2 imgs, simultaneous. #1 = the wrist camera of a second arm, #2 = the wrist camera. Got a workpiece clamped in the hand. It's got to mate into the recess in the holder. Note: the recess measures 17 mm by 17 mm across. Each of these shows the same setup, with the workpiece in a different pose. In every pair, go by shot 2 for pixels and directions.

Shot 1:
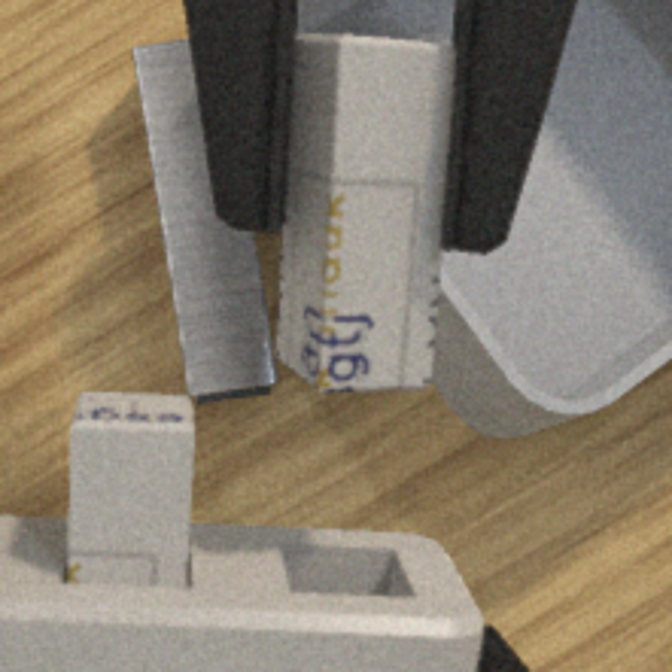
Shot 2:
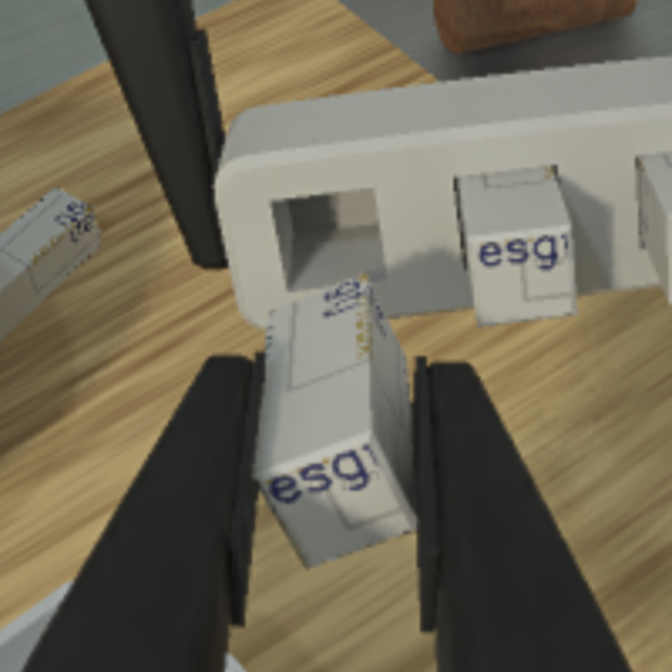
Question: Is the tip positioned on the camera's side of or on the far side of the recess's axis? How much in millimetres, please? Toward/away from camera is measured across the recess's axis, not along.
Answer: Far side, 2.1 mm
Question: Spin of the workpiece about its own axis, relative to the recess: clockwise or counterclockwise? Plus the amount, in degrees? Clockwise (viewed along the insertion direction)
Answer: Counterclockwise, 15°
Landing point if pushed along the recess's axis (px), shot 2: (341, 253)
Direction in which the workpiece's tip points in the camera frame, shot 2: [0.00, -0.48, 0.88]

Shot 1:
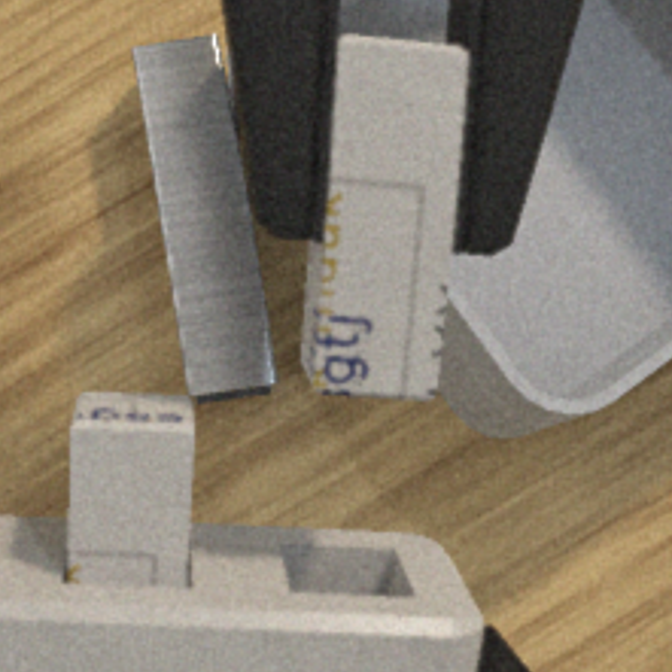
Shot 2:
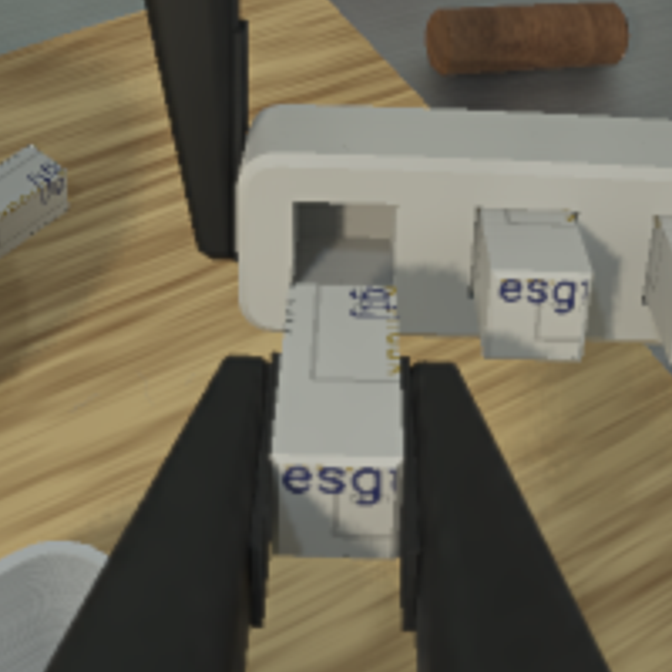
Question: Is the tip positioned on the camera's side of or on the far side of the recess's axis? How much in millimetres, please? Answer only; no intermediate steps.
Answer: 0.0 mm
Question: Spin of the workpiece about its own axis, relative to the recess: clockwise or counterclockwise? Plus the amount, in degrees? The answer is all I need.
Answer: 0°
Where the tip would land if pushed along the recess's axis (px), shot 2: (343, 250)
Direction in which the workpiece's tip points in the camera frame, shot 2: [0.01, -0.51, 0.86]

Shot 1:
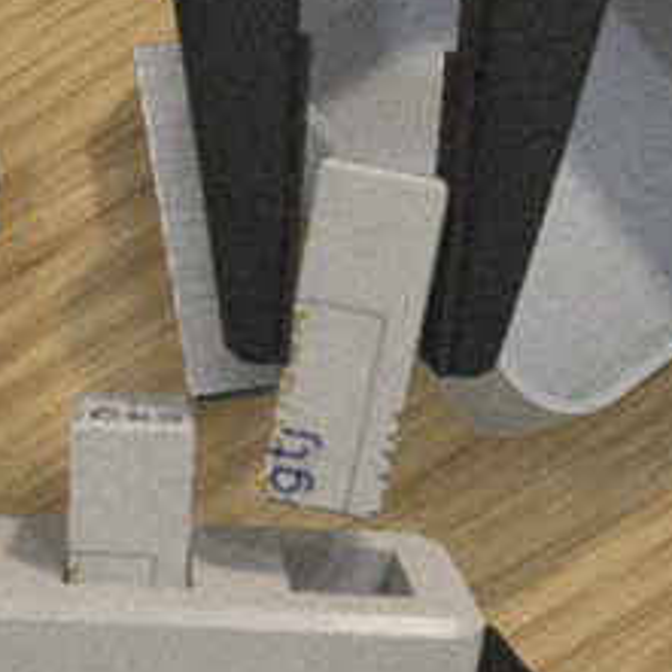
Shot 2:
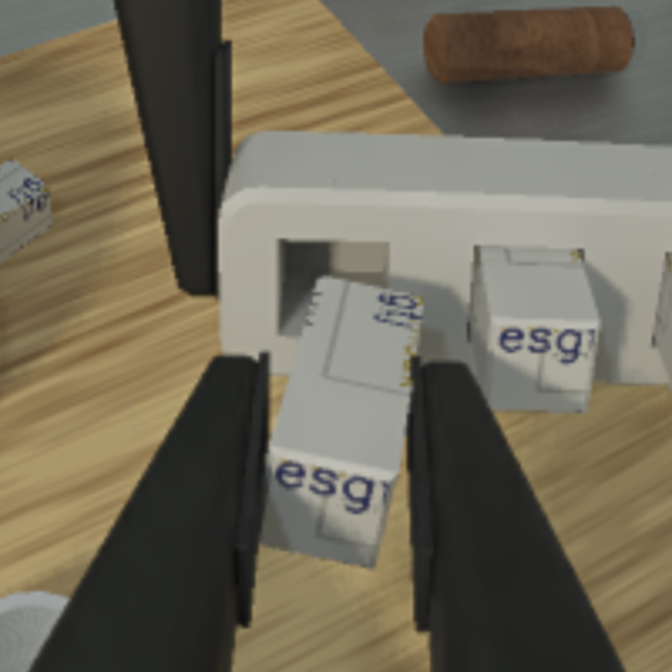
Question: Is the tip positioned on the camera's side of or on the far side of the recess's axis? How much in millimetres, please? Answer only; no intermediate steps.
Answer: Far side, 0.5 mm
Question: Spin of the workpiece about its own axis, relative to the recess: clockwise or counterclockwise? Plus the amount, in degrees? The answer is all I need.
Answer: Clockwise, 8°
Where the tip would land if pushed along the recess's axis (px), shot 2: (362, 294)
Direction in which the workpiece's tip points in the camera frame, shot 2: [0.12, -0.52, 0.85]

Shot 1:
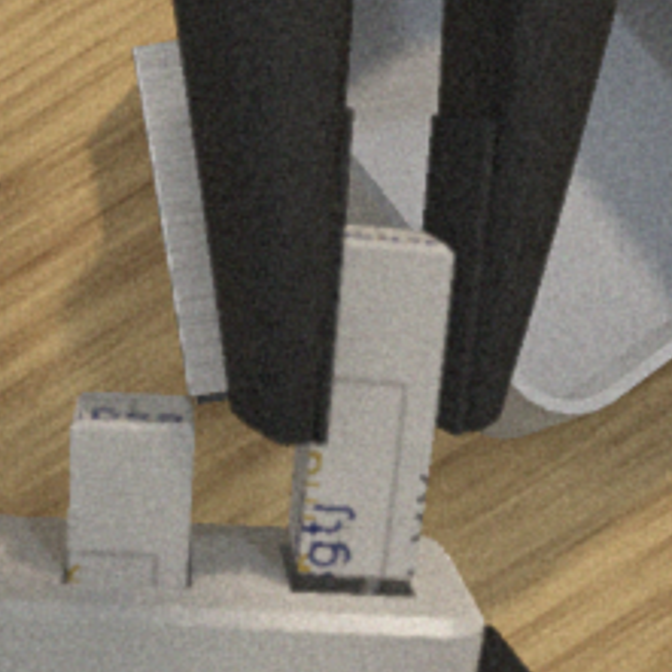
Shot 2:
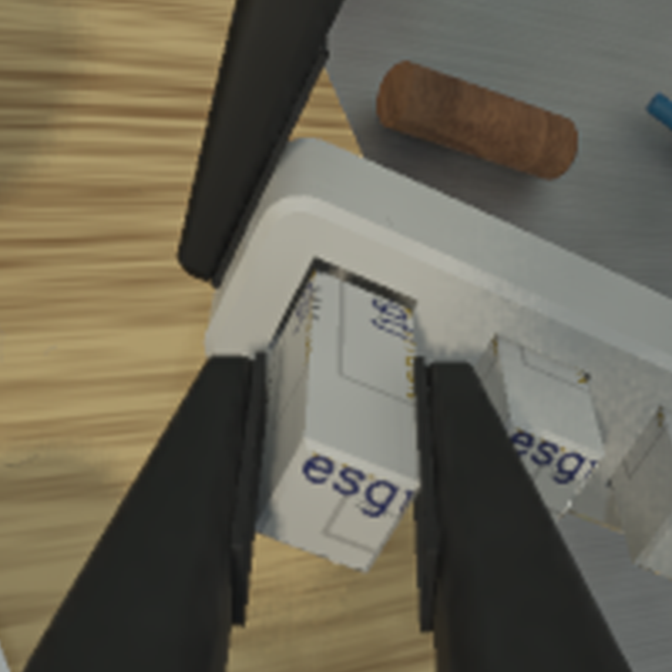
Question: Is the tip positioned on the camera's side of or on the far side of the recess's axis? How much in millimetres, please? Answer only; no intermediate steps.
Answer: Camera's side, 0.2 mm
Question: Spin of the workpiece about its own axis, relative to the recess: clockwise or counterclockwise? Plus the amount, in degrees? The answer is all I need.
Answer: 0°
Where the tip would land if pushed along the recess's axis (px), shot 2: (341, 323)
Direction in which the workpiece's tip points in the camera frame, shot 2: [0.01, -0.51, 0.86]

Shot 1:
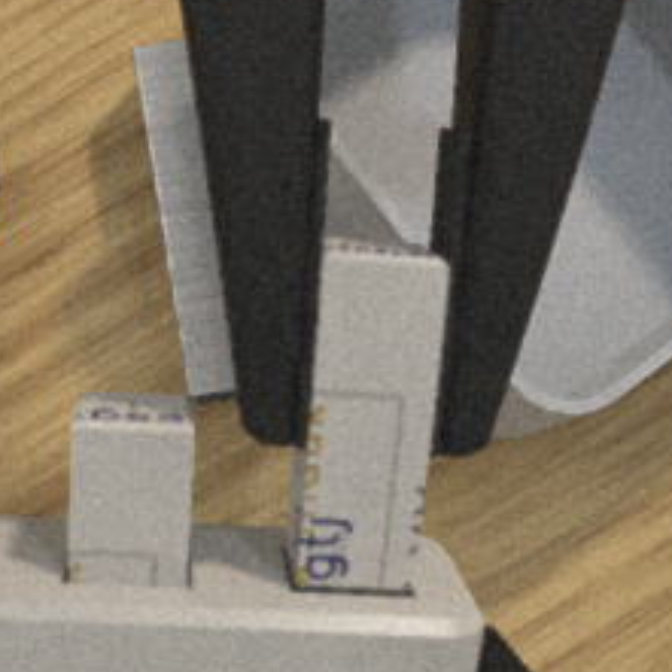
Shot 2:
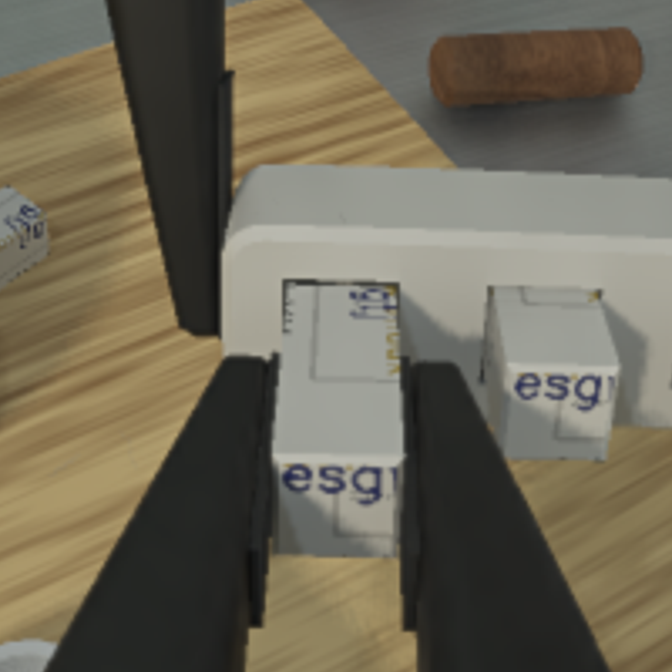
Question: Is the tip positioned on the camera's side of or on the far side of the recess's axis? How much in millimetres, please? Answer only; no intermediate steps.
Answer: Camera's side, 0.5 mm
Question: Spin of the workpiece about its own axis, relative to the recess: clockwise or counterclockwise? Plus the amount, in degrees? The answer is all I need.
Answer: 0°
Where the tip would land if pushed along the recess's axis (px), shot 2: (340, 328)
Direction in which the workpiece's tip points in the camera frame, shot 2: [0.00, -0.50, 0.86]
